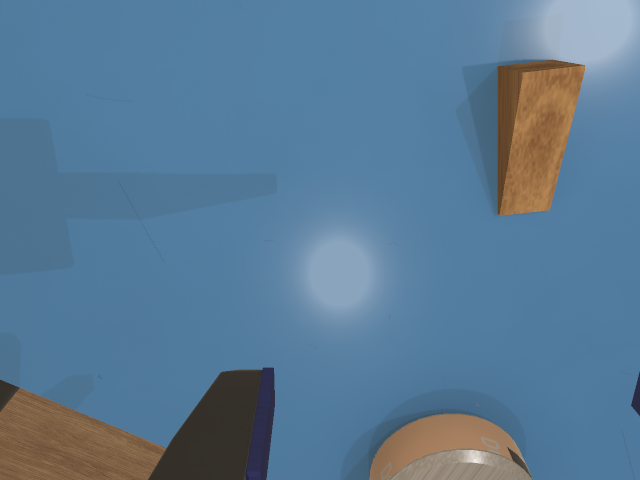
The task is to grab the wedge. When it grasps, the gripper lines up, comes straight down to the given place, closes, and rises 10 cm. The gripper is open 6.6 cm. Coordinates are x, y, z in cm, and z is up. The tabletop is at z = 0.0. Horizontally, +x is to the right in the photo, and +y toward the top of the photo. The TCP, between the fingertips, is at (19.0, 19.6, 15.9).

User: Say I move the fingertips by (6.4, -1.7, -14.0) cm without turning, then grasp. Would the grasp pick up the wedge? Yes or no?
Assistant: No

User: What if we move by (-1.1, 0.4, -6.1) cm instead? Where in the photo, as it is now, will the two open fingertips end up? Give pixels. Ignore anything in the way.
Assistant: (251, 240) and (485, 241)

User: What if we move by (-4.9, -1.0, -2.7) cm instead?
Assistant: (77, 348) and (357, 349)
